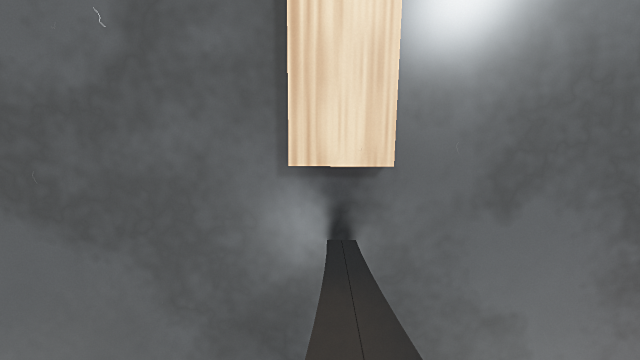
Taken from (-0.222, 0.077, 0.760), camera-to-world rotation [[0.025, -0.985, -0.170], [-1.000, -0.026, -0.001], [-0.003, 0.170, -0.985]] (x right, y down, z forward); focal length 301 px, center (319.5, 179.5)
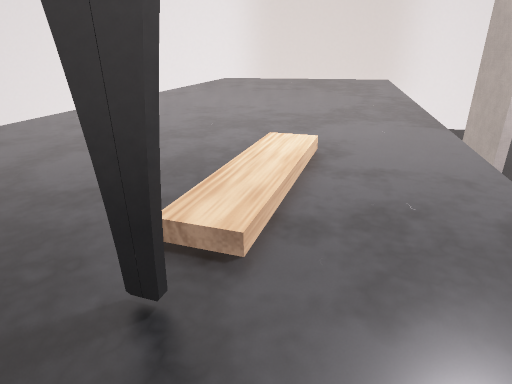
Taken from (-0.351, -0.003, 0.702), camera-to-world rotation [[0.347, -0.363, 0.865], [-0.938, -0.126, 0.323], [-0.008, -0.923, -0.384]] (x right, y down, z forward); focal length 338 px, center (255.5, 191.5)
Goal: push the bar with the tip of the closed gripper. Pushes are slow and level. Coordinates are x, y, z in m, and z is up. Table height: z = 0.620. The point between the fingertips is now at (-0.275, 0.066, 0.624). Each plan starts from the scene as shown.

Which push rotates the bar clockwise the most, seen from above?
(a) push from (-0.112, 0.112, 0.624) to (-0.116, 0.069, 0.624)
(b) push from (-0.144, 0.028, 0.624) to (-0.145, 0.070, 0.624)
(a)

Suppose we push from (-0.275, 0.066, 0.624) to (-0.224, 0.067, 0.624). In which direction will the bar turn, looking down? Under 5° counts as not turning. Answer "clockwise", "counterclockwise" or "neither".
neither

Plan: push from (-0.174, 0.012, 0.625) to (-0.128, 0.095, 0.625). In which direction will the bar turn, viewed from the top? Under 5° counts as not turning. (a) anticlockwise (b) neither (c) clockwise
b

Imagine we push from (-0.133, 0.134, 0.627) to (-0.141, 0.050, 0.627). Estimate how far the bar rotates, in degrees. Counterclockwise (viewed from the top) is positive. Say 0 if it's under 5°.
-22

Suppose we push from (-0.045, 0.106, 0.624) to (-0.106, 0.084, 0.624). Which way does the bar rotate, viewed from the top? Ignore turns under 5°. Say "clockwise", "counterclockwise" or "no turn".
clockwise

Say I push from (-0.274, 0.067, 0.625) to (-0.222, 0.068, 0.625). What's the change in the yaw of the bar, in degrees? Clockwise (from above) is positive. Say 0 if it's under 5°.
0
